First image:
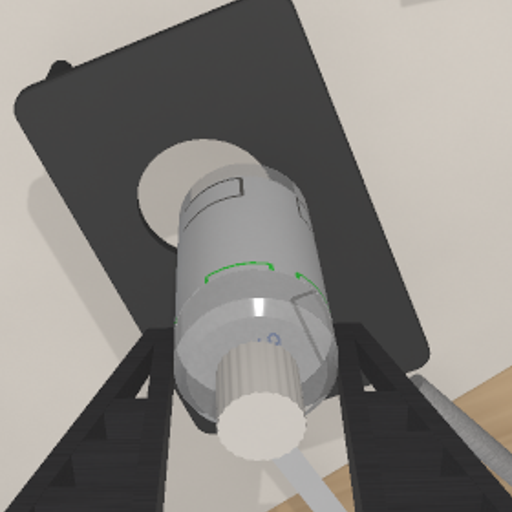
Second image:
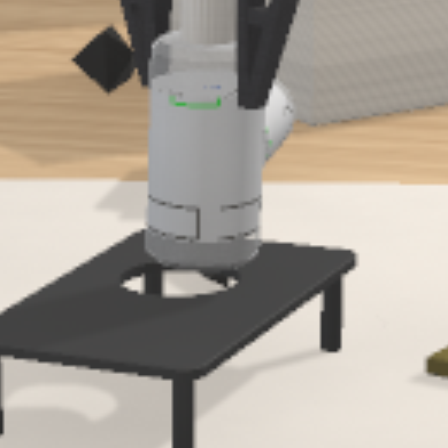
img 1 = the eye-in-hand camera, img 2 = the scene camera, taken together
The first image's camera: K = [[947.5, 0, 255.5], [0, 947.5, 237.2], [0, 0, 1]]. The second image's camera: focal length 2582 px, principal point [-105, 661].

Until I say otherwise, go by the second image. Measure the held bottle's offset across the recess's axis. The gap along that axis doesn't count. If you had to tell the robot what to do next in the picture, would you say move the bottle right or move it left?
I'd say move it left.
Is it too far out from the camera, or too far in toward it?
Too far in toward the camera, 6 mm.
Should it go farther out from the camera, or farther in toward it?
Farther out from the camera, 6 mm.
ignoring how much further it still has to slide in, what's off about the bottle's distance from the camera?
it's too close
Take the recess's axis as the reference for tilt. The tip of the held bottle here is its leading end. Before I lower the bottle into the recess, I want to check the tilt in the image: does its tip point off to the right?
No
